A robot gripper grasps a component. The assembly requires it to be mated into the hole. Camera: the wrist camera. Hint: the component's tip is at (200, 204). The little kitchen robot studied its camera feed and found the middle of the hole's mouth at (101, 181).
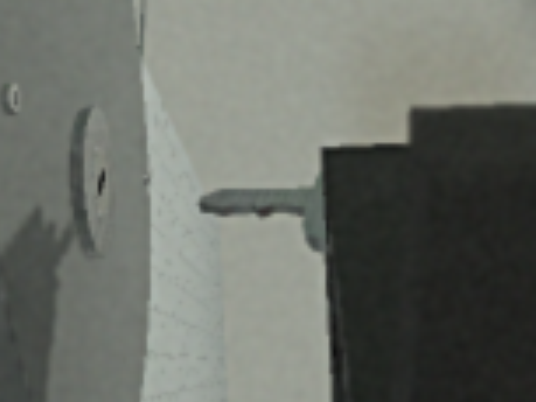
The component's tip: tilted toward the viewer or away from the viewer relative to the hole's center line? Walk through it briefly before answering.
If it were straight, the component would be seen about 85° from end-on
It's seen about 68° from end-on
Its back end leans 85 - 68 = 17° toward the viewer, so its tip points away from the viewer
So: away
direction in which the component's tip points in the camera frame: [-0.95, 0.01, 0.30]
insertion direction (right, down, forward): [-1.00, 0.05, 0.01]
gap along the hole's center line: 17.8 mm
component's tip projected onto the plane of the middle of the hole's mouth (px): (98, 209)
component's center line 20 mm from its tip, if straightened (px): (318, 198)
